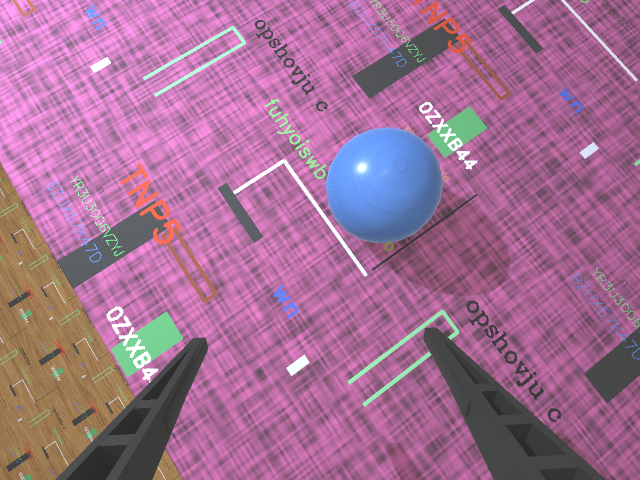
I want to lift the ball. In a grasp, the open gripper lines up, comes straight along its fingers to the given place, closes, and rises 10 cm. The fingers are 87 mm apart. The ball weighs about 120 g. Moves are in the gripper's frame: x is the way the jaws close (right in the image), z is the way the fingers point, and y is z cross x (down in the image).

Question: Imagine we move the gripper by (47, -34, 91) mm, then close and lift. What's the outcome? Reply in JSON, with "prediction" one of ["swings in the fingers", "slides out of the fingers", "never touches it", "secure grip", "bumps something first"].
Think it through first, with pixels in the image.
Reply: Open fingertips: (317, 200) and (446, 196)
Their height above the table: 30 mm
Way in: clear.
The fingers overlap it by 38 mm from their tips.
Width at the pads: 70 mm
Once gripped, the pads press on it about 10° from head-on.
Weight: about 120 g
Center of mass: (381, 187)
The pads can hold that.
Answer: {"prediction": "secure grip"}

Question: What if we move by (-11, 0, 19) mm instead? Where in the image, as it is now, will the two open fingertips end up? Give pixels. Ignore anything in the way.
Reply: (197, 314) and (384, 306)

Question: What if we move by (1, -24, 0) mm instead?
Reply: (198, 290) and (435, 281)

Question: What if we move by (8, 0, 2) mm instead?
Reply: (229, 338) and (441, 329)

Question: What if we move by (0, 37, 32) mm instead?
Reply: (239, 353) and (393, 346)

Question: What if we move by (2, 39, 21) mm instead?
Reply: (238, 372) and (402, 364)

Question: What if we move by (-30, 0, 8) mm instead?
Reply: (142, 332) and (348, 323)

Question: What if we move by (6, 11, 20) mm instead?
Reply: (239, 330) and (417, 323)
